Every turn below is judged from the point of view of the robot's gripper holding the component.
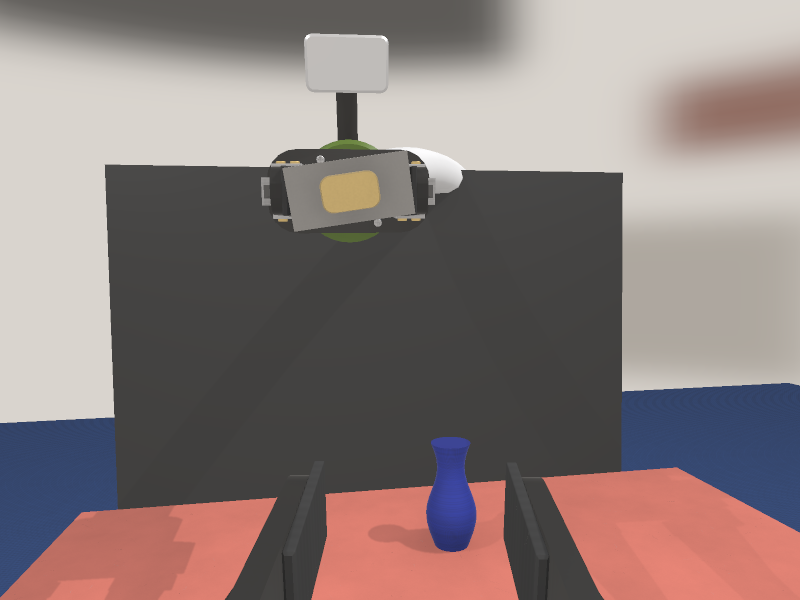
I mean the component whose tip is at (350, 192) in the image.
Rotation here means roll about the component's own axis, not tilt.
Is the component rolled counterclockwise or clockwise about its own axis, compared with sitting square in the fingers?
Clockwise

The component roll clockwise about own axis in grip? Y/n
Yes
